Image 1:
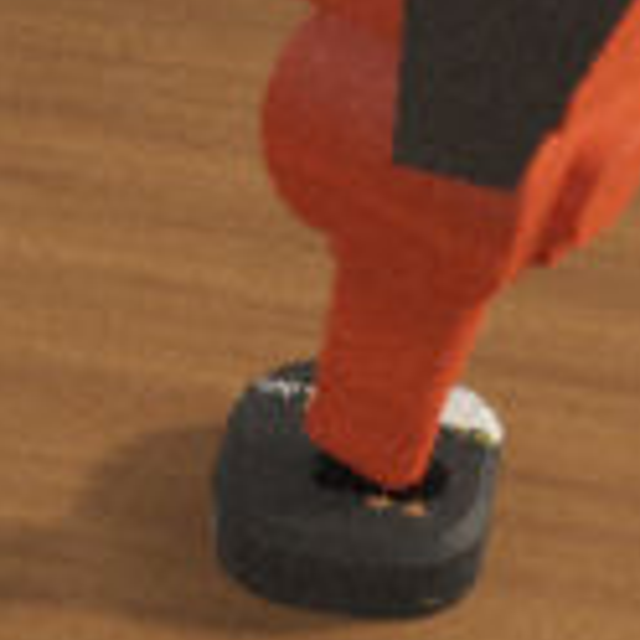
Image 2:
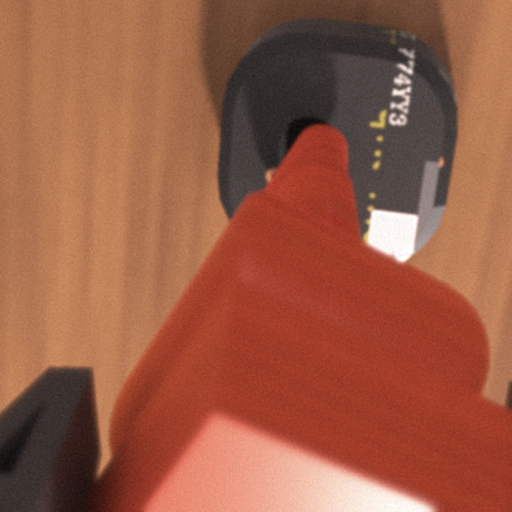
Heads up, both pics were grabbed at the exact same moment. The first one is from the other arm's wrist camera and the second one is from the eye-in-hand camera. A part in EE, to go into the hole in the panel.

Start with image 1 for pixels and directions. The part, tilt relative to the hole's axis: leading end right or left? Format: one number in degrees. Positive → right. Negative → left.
-9
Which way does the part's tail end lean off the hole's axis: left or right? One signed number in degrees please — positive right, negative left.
+9
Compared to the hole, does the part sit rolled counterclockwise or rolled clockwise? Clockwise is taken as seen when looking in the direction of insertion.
Clockwise
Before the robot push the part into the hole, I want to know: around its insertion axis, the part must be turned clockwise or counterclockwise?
Counterclockwise
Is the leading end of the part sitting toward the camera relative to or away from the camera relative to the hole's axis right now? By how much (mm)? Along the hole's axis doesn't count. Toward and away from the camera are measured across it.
0.2 mm away
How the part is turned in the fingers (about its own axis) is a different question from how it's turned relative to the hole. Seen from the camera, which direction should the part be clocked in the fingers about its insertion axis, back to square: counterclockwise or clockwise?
counterclockwise
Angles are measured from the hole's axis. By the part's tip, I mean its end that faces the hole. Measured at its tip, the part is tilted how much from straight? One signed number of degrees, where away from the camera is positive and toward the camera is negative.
-5°
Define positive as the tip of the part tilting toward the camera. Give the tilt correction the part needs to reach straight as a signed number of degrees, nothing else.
-5
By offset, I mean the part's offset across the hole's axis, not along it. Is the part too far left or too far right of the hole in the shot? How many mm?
Left, 1.9 mm
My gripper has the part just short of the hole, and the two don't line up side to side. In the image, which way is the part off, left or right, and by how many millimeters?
Left, 1.9 mm
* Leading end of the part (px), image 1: (362, 450)
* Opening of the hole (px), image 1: (377, 472)
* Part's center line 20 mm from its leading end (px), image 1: (405, 302)
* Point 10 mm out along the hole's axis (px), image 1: (383, 406)
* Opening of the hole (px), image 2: (305, 175)
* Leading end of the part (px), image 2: (304, 169)
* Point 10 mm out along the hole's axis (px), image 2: (297, 203)
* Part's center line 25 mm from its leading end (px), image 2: (299, 284)
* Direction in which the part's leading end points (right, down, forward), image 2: [0.00, -0.50, 0.86]
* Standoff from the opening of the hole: 3.1 mm
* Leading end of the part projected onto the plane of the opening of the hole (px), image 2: (306, 161)
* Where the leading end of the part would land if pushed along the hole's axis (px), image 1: (360, 469)
